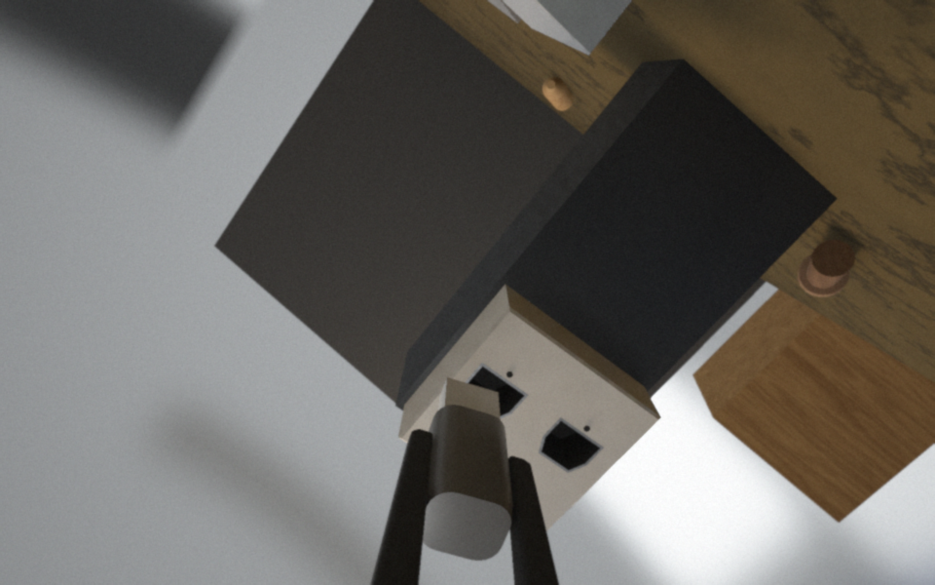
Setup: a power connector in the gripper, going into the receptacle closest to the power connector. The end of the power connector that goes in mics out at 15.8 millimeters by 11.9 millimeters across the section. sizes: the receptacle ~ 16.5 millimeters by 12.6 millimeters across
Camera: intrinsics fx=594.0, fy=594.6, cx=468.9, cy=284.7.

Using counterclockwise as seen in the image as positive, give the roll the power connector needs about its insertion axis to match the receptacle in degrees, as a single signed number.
-19

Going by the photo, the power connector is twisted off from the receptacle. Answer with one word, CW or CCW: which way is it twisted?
CCW

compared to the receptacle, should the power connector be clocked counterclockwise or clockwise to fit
clockwise

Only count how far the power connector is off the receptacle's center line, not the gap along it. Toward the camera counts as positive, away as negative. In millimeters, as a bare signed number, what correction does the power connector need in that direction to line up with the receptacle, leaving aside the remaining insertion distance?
-1.9

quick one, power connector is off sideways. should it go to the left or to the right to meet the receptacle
to the right
